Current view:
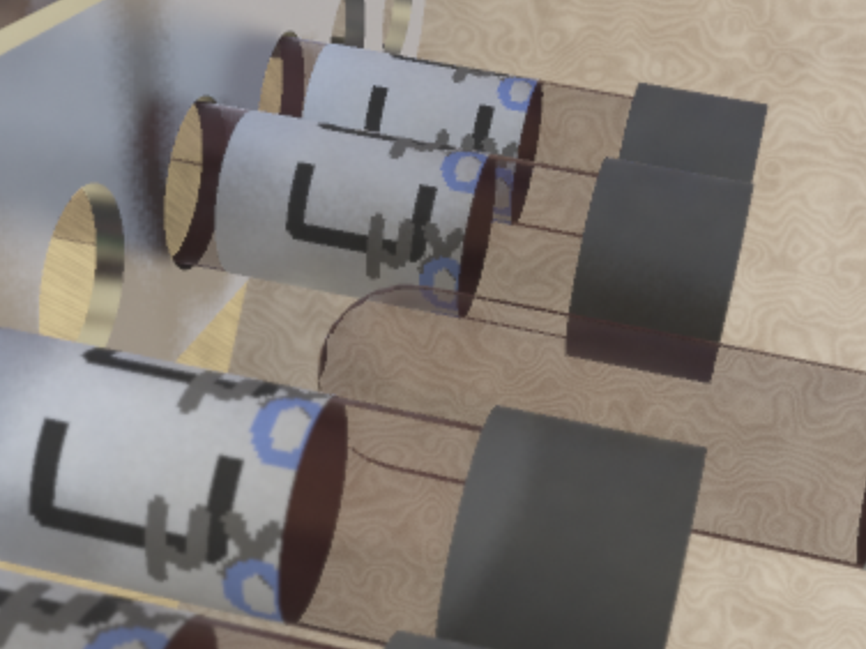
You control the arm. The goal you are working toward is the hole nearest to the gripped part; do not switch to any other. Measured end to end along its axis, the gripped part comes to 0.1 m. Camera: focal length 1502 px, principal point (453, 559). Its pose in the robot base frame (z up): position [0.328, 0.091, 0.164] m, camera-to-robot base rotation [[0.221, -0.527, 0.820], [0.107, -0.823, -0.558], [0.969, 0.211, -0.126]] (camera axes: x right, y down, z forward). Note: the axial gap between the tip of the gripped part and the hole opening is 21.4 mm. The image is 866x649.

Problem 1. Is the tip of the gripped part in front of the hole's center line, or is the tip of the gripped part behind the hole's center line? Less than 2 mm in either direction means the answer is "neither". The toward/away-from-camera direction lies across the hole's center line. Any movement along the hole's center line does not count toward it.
behind
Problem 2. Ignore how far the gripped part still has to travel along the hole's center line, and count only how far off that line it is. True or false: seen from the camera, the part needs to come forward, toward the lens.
True
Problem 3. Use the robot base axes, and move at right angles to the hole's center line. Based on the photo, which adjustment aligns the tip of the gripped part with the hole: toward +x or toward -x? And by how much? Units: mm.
2 mm -x
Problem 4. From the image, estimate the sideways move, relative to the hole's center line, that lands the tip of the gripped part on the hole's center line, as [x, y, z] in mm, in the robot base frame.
[-2.3, 3.8, 0.0]
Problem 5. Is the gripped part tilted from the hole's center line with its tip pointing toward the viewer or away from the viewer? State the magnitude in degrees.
0°
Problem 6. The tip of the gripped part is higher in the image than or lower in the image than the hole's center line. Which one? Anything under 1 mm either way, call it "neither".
lower
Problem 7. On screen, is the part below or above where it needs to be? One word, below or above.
below
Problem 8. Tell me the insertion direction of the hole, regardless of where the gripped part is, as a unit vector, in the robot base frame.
[0.00, 0.00, -1.00]
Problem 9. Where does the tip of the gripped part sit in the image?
(322, 360)
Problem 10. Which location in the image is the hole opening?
(84, 285)
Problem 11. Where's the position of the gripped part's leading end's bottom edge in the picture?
(318, 378)
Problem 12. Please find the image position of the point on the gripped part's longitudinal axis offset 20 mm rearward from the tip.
(542, 405)
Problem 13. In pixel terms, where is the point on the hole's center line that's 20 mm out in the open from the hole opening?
(301, 328)
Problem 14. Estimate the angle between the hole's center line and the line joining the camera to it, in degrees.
67
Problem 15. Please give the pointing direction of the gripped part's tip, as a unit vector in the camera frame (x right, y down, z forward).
[-0.97, -0.21, 0.12]
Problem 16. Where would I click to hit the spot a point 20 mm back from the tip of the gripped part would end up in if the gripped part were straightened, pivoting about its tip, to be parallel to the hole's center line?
(542, 405)
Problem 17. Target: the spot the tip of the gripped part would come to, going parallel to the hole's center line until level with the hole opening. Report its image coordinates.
(96, 314)
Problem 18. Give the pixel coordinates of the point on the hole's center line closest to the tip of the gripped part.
(316, 331)
